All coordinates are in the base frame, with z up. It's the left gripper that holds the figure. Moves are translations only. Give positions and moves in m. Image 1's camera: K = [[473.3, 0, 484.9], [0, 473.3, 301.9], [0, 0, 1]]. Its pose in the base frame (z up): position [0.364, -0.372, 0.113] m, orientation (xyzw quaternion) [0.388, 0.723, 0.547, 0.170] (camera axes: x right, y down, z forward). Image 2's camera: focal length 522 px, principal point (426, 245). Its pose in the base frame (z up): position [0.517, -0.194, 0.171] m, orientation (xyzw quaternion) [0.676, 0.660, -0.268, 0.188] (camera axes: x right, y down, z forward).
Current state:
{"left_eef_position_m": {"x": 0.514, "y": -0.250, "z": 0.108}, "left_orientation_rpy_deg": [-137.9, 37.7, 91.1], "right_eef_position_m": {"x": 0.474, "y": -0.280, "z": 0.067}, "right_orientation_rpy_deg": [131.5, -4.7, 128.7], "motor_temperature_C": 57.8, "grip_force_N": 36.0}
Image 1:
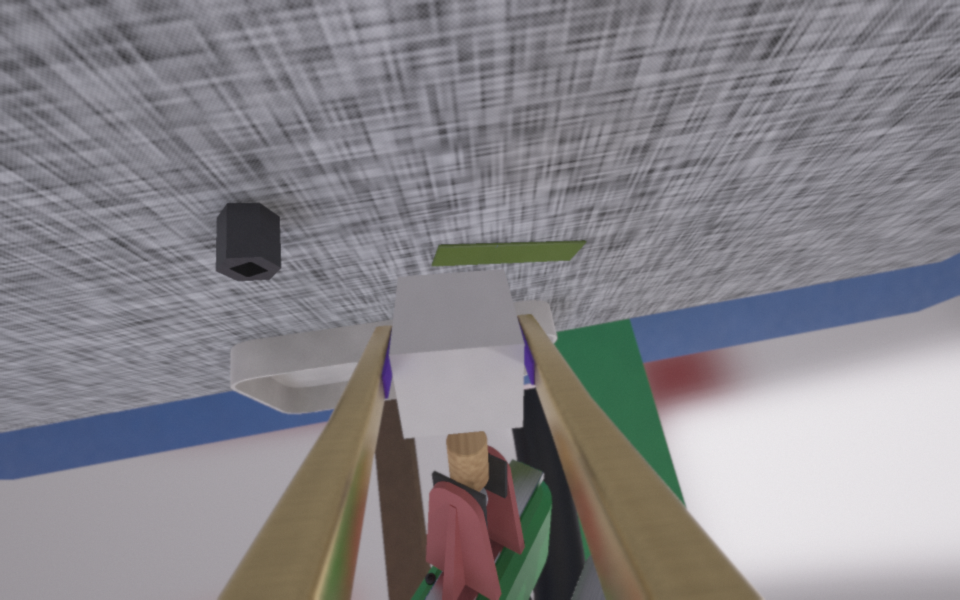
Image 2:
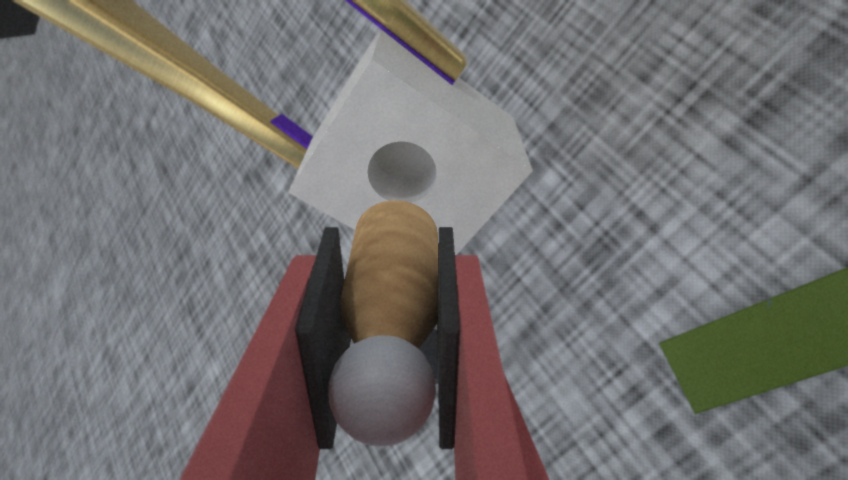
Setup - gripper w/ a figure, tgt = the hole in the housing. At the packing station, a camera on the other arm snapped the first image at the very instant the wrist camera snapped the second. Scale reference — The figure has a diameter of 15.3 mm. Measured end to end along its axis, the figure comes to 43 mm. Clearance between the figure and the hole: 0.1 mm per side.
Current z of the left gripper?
0.108 m
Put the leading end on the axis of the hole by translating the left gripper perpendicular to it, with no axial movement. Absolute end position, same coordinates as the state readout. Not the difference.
{"x": 0.514, "y": -0.250, "z": 0.108}
